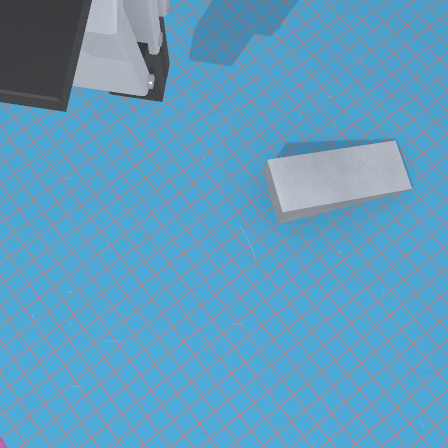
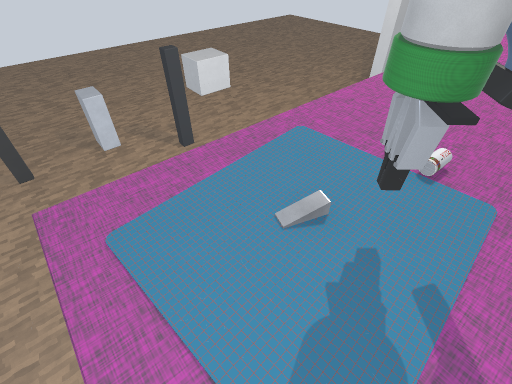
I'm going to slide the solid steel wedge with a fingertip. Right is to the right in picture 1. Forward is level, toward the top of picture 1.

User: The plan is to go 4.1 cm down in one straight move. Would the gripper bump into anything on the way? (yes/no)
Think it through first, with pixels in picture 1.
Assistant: Path of the gripper's tip: (139, 78) to (151, 119)
Height above the table: 6.0 cm to 1.9 cm
Nothing is in the way.
Answer: no
